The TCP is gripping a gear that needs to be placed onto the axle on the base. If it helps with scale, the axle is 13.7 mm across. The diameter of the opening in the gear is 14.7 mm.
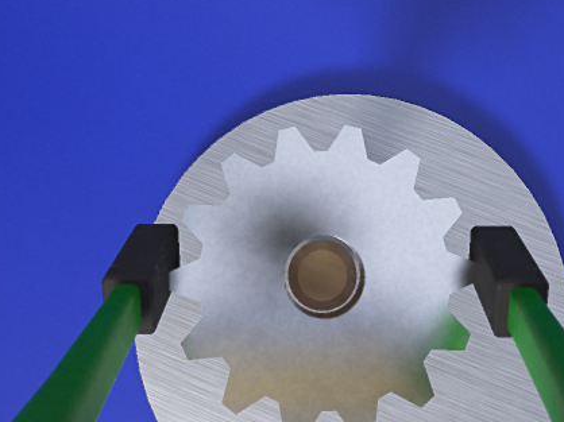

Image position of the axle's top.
(322, 275)
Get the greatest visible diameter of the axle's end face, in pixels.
51
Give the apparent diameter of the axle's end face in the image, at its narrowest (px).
49
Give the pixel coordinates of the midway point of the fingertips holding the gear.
(323, 249)
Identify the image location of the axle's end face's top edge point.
(322, 250)
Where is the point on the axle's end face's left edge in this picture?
(297, 275)
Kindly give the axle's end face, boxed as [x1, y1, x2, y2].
[297, 250, 347, 301]
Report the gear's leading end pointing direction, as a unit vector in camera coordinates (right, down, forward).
[-0.03, 0.19, 0.98]
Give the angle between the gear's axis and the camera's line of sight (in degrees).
4
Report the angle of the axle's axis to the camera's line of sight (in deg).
1
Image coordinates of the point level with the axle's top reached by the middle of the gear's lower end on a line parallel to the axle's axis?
(322, 273)
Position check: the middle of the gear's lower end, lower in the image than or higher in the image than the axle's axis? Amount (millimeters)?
0.4 mm higher
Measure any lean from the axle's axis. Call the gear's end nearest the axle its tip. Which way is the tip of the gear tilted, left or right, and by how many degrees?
Left, 3 degrees
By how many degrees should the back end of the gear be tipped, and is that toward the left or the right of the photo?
3°, toward the left.
